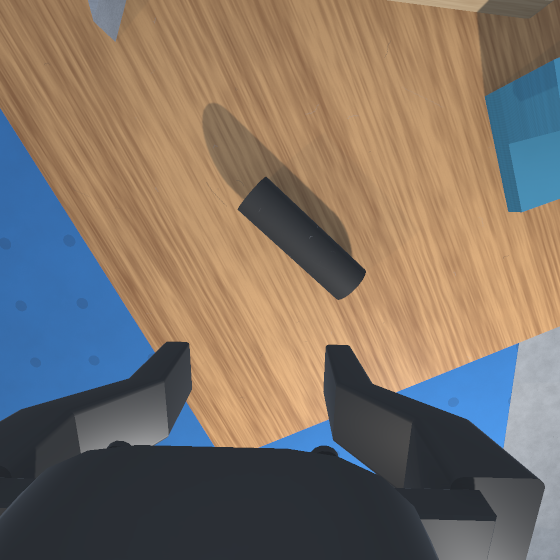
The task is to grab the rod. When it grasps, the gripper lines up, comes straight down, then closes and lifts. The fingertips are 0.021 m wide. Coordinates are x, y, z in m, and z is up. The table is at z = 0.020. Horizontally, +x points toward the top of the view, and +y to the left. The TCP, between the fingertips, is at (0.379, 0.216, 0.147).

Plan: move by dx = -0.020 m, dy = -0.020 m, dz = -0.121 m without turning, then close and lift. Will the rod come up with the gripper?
No

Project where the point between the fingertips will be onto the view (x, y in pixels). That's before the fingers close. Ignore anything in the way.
(297, 312)

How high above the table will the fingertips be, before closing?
0.006 m

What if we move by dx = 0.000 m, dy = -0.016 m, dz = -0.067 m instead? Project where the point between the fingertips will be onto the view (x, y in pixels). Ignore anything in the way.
(294, 310)

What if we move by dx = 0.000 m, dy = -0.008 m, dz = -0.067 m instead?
(280, 310)

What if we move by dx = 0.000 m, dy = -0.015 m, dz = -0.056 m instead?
(292, 317)

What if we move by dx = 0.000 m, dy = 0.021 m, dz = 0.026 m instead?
(184, 410)
